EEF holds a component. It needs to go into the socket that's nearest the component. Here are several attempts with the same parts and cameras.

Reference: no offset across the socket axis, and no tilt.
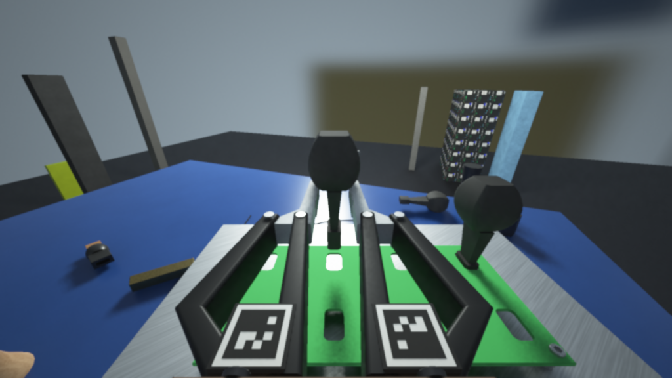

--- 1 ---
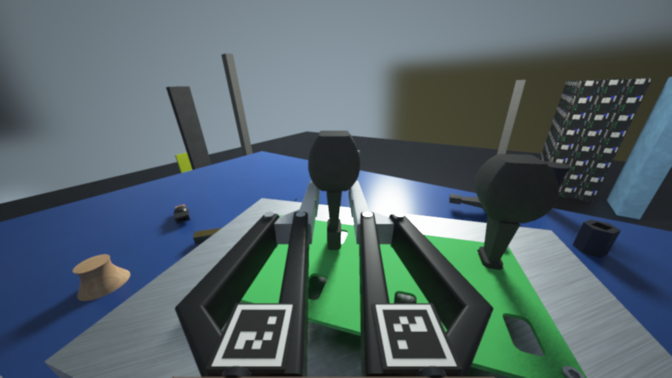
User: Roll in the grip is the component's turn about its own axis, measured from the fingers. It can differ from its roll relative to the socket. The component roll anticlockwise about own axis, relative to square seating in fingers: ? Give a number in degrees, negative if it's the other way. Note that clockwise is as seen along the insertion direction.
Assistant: 0
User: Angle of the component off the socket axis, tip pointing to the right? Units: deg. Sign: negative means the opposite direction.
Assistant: -3
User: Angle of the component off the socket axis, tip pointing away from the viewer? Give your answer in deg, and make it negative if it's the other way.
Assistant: 1
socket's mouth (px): (338, 236)
